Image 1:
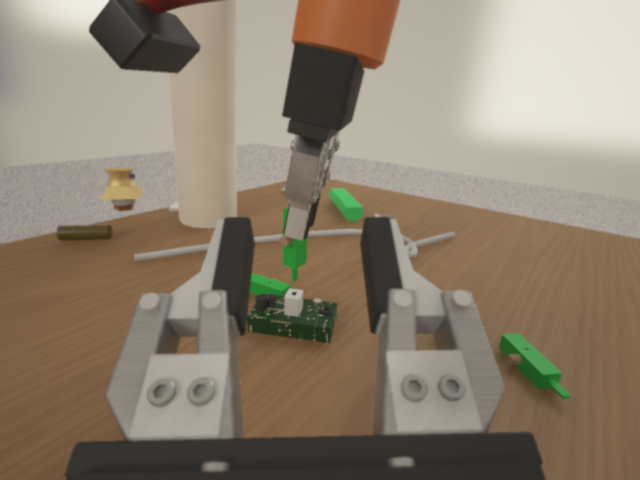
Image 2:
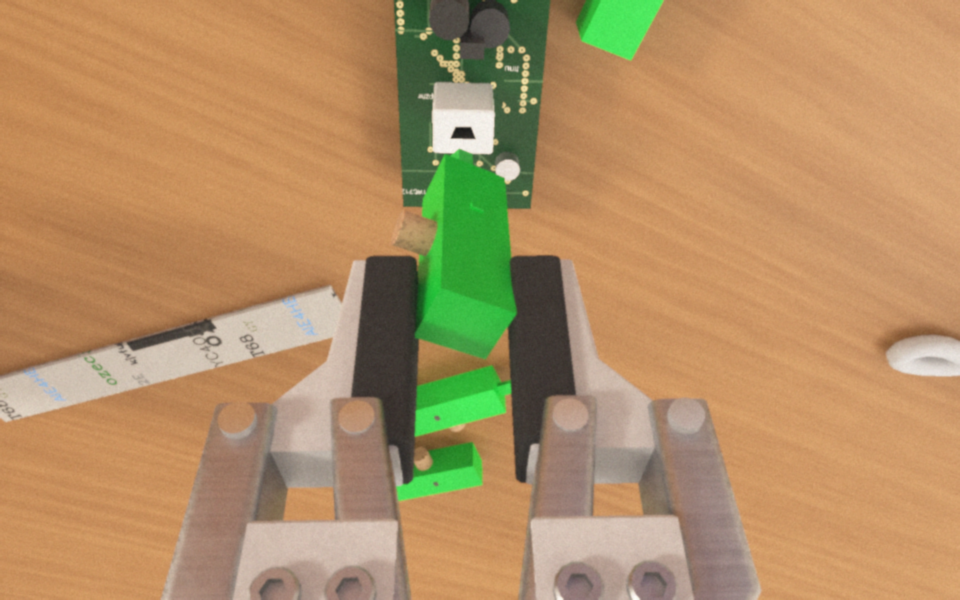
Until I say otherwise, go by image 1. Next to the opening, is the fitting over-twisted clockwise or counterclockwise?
clockwise
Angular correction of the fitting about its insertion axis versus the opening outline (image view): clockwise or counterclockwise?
counterclockwise
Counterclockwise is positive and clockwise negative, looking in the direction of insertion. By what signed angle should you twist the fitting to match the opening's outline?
+23°
